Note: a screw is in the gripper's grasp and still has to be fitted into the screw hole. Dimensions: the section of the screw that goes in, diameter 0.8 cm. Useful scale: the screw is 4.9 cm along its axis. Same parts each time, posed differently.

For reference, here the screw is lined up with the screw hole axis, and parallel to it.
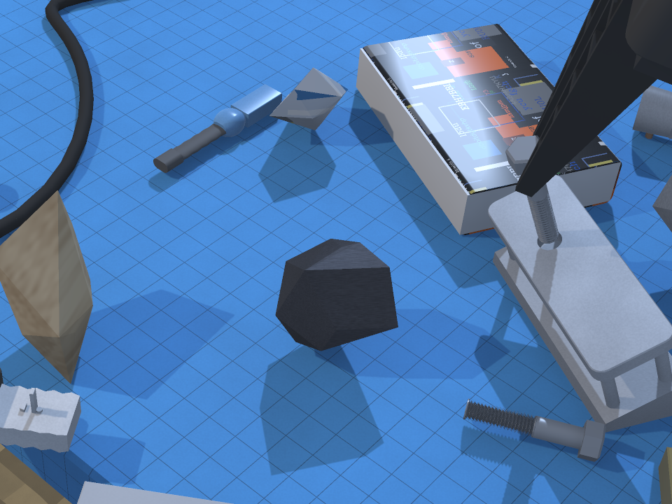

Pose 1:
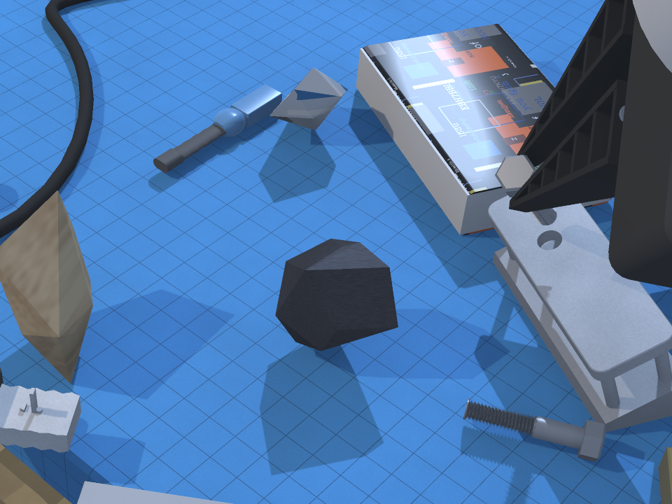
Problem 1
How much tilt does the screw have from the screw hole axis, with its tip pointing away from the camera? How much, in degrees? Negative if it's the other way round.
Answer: 20

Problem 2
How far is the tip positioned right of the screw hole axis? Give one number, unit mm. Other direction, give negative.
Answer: 1

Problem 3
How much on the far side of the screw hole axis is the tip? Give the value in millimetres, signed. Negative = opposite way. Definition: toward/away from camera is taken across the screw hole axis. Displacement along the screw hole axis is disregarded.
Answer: 3

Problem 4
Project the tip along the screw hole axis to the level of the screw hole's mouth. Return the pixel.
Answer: (551, 233)

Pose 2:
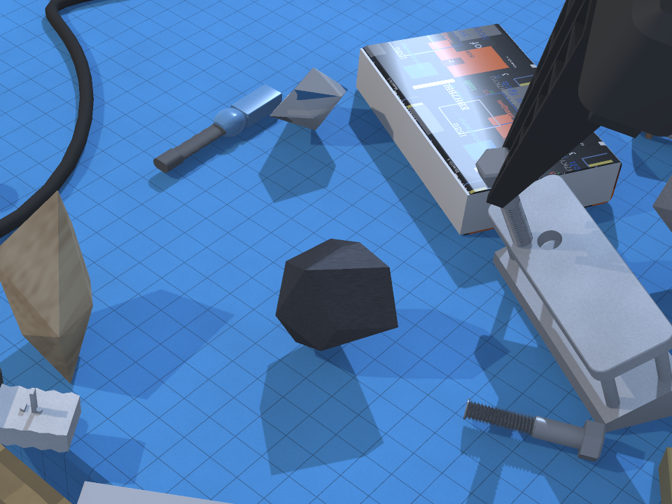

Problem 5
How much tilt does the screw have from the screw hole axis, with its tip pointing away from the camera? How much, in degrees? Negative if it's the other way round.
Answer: 4

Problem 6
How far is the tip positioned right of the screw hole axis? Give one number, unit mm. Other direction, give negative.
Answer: -10

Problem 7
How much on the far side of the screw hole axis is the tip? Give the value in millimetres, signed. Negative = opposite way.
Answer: 3

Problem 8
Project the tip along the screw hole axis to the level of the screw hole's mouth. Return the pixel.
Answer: (523, 240)

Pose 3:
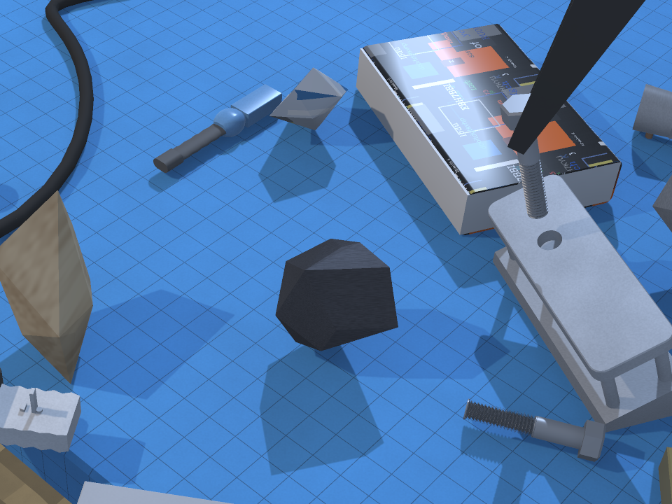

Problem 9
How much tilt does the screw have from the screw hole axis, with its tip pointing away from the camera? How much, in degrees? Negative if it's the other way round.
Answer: -11

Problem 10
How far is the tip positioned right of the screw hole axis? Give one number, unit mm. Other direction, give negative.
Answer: -2

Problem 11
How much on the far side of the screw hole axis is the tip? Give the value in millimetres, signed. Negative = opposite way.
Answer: 4

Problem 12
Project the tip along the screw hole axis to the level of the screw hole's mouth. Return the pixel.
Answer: (543, 233)

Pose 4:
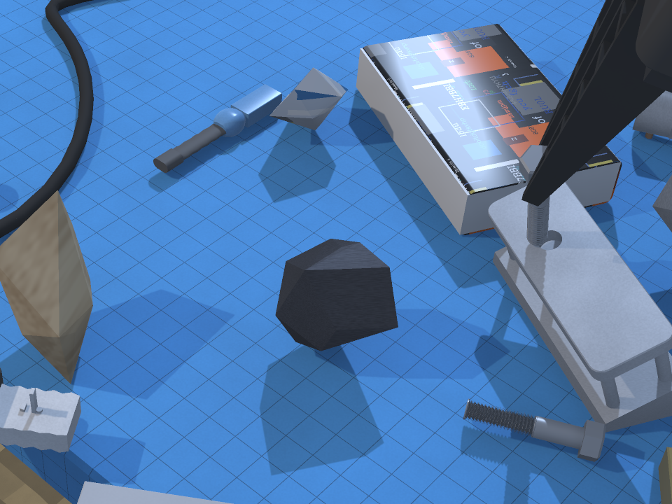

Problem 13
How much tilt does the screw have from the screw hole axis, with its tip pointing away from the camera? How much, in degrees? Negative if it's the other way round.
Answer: 7

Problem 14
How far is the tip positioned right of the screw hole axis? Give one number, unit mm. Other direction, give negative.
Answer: -4

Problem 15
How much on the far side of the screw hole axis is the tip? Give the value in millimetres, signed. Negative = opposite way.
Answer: 2

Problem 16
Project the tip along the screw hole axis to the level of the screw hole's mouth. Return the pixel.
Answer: (537, 239)

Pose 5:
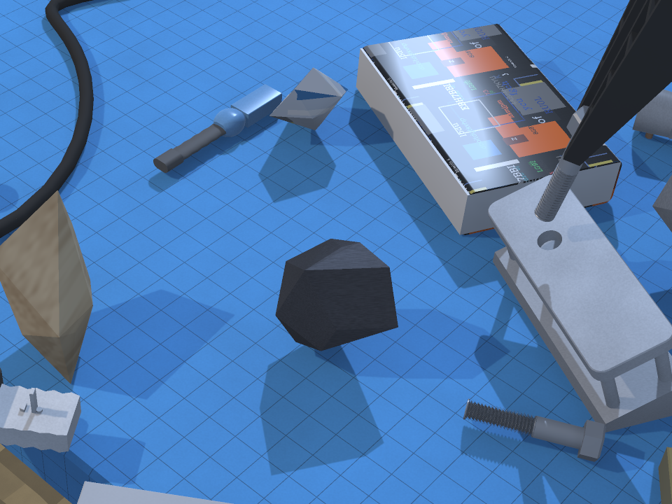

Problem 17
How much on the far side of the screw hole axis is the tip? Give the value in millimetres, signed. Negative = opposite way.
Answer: 2

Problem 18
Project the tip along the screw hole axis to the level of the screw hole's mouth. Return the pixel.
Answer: (549, 235)

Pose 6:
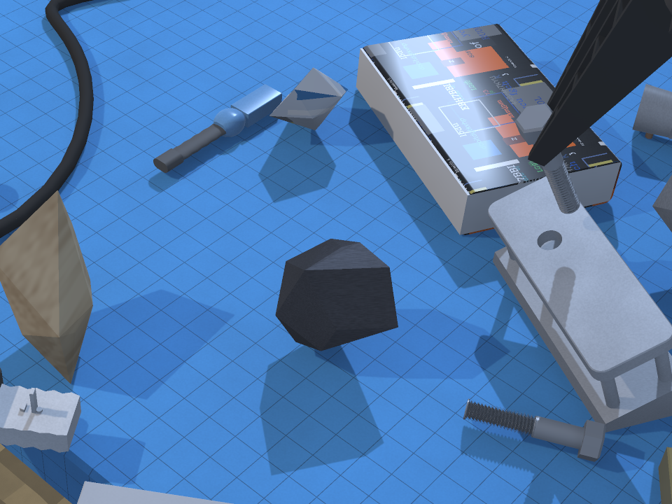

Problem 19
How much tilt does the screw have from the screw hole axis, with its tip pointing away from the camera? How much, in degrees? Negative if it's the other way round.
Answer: -1

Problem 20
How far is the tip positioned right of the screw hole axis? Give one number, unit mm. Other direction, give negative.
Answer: 10

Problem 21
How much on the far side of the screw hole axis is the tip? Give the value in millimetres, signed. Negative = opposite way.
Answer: 5

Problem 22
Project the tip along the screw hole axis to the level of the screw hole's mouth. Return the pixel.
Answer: (574, 223)
